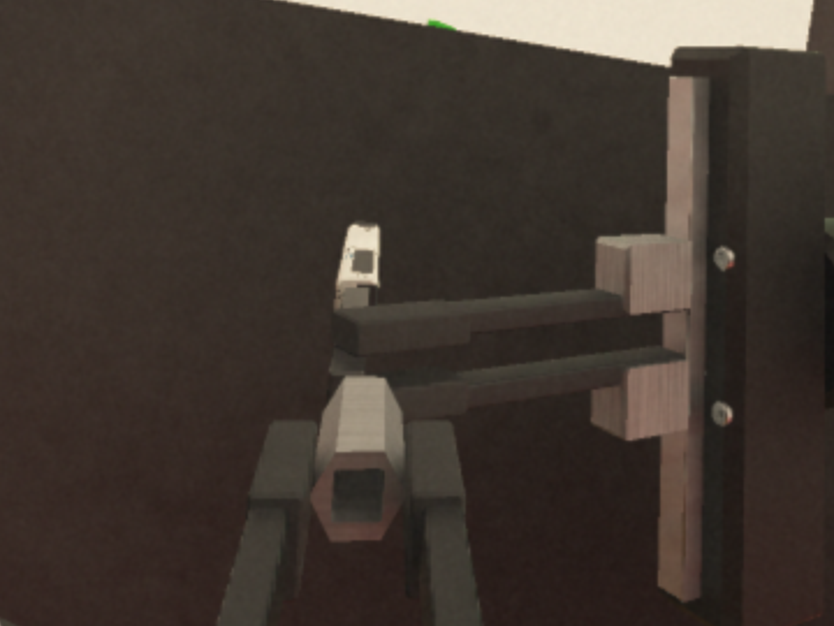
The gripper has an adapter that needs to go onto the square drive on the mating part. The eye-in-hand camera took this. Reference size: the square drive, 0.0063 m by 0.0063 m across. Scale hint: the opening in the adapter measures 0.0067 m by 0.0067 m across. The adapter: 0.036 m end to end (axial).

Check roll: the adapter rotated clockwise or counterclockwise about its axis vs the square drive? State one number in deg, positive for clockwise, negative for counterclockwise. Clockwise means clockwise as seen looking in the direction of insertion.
0

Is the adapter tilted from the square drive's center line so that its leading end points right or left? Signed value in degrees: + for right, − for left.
0

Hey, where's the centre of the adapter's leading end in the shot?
(362, 411)

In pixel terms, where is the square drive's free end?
(345, 390)

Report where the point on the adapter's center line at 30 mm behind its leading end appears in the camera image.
(358, 479)

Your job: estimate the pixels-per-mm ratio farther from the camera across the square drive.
6.0

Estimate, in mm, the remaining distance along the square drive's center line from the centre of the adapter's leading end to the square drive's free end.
10 mm

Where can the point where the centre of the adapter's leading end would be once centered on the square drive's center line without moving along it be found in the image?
(343, 409)

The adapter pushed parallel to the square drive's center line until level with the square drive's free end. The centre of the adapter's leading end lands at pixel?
(363, 393)
